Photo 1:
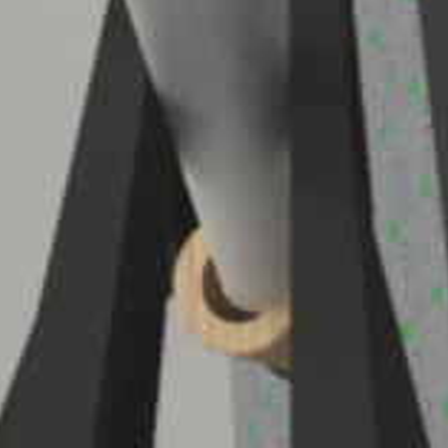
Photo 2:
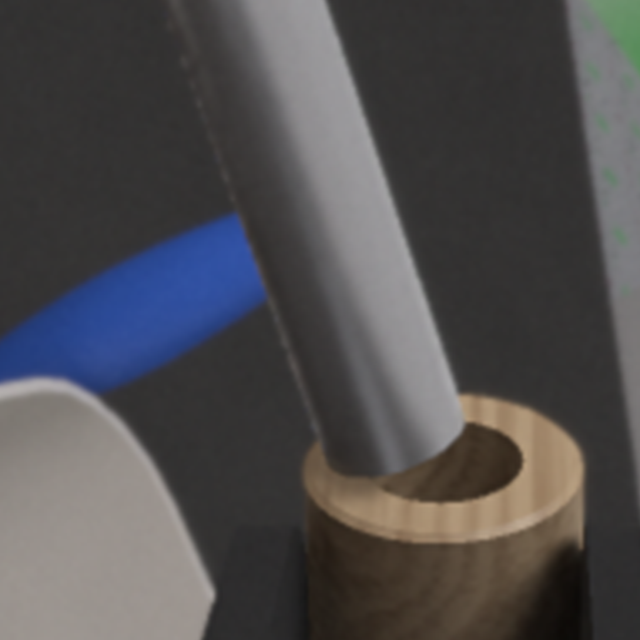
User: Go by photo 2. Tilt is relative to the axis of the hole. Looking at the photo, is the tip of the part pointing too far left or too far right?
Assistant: It's pointing too far right.
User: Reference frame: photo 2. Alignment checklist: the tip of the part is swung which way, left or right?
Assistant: right
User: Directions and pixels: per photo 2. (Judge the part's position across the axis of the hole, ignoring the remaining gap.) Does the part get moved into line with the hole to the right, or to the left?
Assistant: right
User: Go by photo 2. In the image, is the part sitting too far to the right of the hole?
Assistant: No
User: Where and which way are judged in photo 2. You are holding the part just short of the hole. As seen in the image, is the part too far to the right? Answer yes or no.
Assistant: No
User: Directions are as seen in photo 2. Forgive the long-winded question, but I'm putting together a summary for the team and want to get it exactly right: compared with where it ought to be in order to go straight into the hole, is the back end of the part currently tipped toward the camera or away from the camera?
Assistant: Away
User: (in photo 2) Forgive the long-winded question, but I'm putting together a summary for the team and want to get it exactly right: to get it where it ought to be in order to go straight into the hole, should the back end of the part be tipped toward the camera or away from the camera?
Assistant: Toward
